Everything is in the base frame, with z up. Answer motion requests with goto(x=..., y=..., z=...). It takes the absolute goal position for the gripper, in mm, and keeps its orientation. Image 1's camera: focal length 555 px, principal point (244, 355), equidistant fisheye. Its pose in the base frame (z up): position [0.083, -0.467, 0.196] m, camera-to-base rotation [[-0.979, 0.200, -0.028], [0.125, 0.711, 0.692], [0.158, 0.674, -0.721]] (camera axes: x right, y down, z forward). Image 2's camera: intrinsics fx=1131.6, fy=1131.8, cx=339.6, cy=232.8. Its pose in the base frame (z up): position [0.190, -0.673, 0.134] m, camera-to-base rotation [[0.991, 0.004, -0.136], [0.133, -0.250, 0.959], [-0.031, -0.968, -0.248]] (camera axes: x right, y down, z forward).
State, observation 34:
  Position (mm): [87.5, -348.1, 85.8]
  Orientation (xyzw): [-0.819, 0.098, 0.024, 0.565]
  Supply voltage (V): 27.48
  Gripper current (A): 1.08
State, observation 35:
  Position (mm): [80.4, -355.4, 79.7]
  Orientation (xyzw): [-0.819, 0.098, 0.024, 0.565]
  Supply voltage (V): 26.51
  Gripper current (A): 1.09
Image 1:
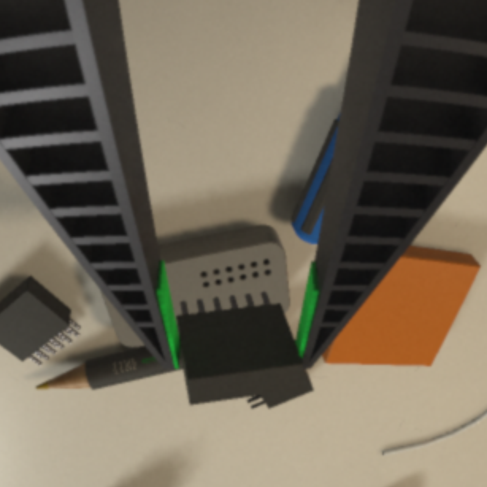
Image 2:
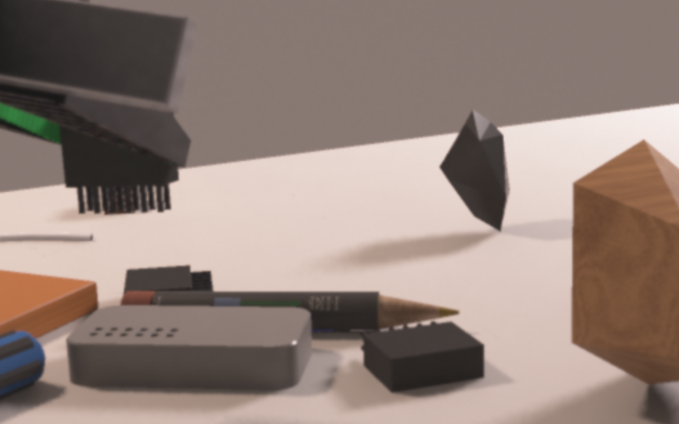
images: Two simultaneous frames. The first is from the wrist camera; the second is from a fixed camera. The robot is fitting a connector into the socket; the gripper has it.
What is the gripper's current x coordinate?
80.4 mm

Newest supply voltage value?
26.51 V

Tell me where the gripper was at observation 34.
[87.5, -348.1, 85.8]

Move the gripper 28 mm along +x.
goto(x=108.4, y=-355.4, z=79.7)
